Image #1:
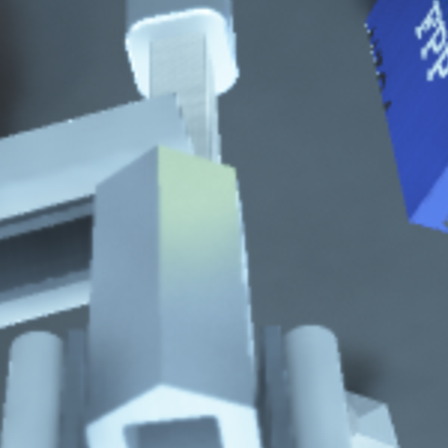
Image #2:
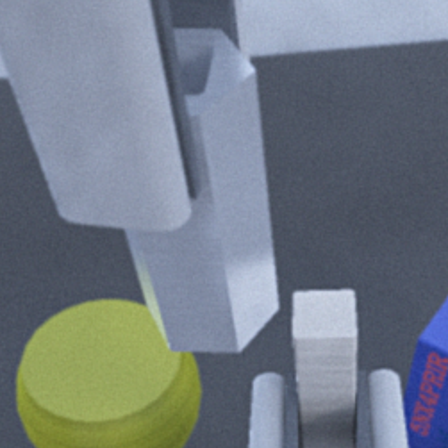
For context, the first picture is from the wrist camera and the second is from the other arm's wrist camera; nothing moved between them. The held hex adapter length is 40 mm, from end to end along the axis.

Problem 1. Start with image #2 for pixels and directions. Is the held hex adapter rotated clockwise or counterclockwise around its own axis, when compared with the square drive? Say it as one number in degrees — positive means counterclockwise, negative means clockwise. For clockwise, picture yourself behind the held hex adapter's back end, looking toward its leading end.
-4

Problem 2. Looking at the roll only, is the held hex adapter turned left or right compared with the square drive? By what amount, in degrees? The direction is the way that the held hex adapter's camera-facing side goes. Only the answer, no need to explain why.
left, 4 degrees

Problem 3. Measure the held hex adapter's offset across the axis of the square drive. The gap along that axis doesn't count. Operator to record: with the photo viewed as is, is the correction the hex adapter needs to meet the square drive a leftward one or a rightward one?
Rightward

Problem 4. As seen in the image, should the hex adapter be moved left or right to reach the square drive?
Right

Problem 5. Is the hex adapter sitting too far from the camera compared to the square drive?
Yes

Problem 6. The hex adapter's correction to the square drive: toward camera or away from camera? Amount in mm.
Toward camera, 3 mm.

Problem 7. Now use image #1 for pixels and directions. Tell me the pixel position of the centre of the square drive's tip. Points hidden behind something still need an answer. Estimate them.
(190, 298)

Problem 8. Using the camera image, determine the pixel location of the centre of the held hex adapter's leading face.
(170, 206)

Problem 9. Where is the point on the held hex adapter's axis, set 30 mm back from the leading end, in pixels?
(174, 381)

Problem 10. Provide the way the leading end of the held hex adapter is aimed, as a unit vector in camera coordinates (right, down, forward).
[-0.02, -0.68, 0.73]

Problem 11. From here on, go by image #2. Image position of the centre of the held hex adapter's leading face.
(212, 308)

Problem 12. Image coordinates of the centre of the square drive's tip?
(324, 313)

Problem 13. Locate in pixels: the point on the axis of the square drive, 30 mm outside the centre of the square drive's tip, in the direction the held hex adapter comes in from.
(319, 150)

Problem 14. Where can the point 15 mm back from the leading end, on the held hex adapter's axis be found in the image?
(198, 235)

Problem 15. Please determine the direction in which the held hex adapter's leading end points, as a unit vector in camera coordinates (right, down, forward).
[0.01, 0.62, 0.79]

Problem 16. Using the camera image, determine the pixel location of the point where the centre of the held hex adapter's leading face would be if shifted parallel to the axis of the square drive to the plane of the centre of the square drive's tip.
(213, 312)

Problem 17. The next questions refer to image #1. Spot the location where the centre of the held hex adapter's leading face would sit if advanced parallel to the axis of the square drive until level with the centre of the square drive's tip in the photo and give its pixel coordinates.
(170, 202)
